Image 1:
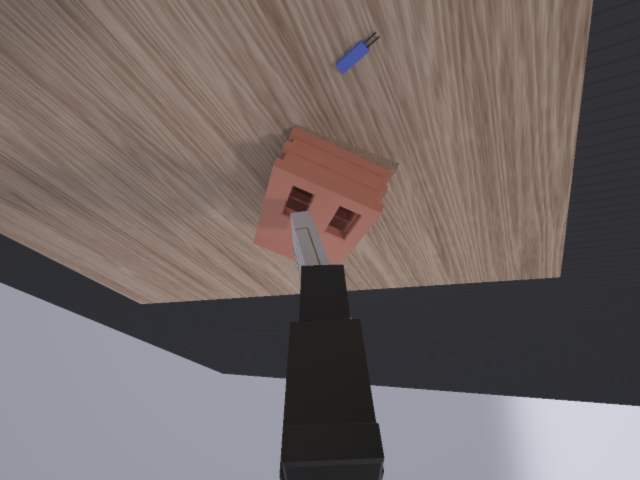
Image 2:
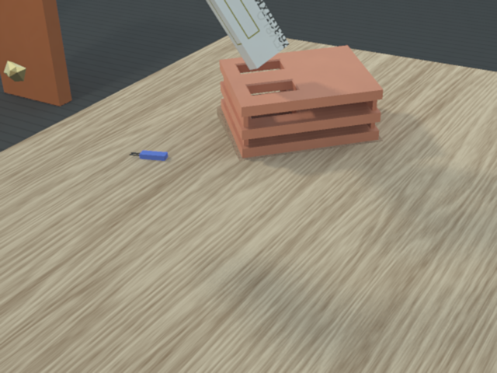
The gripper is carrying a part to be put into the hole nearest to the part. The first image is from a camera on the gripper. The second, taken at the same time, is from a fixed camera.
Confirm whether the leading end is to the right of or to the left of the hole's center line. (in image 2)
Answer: Left
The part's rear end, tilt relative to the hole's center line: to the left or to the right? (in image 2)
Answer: Left
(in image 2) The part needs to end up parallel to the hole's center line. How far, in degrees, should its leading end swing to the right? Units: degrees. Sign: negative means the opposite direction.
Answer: -32
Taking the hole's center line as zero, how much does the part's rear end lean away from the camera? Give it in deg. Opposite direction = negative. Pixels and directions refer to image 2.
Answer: 14
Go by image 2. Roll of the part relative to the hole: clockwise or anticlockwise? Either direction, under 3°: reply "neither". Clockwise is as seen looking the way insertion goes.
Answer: Anticlockwise
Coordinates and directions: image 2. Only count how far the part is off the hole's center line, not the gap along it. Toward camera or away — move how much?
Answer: 8.9 mm toward the camera.
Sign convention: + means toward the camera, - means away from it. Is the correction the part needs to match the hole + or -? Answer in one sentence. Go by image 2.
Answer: The correction is +.
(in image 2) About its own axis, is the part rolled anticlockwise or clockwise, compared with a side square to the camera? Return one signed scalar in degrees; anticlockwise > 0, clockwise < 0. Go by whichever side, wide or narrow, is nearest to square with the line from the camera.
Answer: 24
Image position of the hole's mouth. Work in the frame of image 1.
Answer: (296, 205)
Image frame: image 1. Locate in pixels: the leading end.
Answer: (301, 231)
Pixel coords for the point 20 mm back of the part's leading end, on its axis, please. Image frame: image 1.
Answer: (307, 249)
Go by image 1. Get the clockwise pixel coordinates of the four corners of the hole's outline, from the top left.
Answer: (291, 186), (313, 195), (301, 222), (281, 214)
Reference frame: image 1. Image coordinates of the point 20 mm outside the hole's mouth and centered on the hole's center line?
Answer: (287, 228)
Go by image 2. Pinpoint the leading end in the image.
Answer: (269, 57)
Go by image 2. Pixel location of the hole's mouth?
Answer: (272, 87)
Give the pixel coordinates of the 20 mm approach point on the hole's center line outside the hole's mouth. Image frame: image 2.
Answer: (272, 59)
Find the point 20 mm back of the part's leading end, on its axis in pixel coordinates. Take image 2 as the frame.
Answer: (253, 31)
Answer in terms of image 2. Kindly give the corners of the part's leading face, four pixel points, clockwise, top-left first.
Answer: (249, 69), (281, 46), (289, 44), (257, 68)
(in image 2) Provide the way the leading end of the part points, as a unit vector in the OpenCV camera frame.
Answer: [0.53, 0.80, 0.29]
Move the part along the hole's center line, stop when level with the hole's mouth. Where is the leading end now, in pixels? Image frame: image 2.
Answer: (269, 81)
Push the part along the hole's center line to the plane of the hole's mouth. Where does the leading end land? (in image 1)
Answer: (309, 211)
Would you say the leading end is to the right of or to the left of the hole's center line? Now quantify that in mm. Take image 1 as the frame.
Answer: 9.1 mm right
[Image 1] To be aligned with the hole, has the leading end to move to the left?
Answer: Yes
